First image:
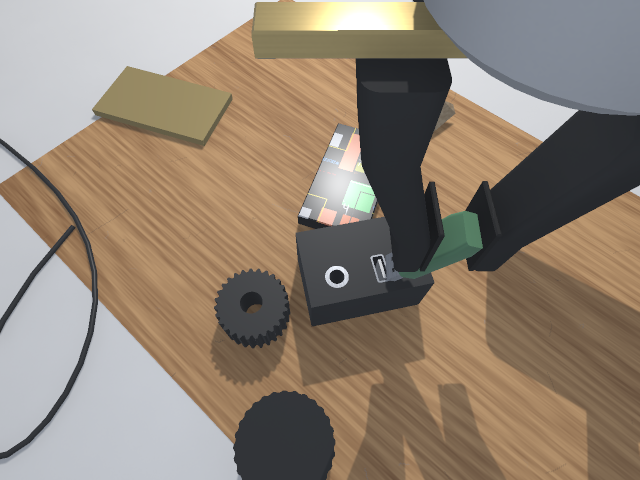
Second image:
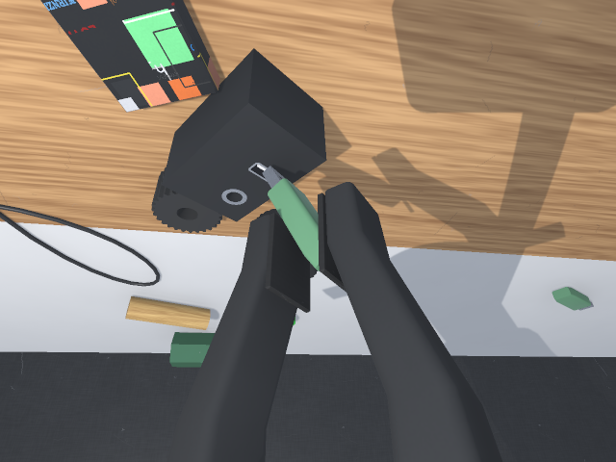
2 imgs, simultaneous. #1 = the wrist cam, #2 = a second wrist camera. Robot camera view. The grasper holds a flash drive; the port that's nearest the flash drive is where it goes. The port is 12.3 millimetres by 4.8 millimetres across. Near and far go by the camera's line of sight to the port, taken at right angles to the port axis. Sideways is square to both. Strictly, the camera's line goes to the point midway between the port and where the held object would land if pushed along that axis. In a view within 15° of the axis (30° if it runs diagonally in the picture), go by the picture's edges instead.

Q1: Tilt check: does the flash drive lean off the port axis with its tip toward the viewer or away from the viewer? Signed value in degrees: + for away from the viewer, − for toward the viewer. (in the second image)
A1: +12
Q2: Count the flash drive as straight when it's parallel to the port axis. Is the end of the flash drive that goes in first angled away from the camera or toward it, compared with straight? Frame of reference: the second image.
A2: away
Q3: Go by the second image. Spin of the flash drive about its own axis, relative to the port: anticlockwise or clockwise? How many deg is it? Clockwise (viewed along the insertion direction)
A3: 12 deg clockwise
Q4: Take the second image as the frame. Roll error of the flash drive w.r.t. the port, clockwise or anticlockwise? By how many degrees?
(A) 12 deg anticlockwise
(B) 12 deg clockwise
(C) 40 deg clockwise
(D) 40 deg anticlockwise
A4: B
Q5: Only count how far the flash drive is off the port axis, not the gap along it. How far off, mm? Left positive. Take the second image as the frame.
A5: -4 mm
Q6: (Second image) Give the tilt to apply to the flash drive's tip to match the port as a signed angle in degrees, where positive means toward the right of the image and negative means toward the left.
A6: +23°
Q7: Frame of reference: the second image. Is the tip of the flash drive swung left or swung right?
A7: It's swung left.
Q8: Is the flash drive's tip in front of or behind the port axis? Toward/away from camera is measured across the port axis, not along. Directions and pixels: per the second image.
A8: In front
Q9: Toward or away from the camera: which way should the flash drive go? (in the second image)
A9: Away from the camera
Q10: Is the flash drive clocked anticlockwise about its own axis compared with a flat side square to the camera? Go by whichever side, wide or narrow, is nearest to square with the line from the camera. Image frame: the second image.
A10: Yes
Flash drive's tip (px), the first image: (389, 268)
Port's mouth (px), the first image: (380, 268)
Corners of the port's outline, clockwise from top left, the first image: (372, 257), (381, 255), (389, 279), (379, 281)
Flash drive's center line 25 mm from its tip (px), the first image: (425, 251)
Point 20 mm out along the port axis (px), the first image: (387, 249)
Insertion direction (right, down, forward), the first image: [-0.01, 0.46, 0.89]
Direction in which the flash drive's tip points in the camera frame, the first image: [-0.44, 0.33, 0.84]
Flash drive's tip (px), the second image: (274, 176)
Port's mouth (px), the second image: (265, 173)
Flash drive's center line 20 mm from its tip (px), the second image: (294, 207)
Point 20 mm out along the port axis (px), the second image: (263, 213)
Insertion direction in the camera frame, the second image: [-0.02, -0.83, 0.56]
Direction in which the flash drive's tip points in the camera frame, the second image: [-0.43, -0.66, 0.62]
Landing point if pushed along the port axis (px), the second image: (274, 171)
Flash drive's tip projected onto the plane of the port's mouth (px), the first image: (388, 270)
